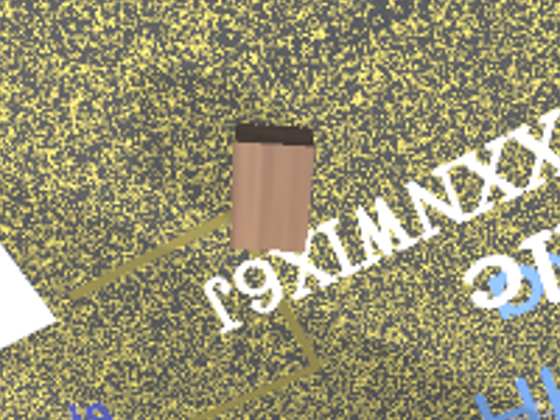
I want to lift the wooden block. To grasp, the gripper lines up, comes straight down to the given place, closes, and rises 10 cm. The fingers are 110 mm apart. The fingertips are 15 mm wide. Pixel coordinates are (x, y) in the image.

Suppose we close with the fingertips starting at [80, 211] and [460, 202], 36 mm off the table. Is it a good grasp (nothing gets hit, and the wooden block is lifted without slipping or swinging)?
No
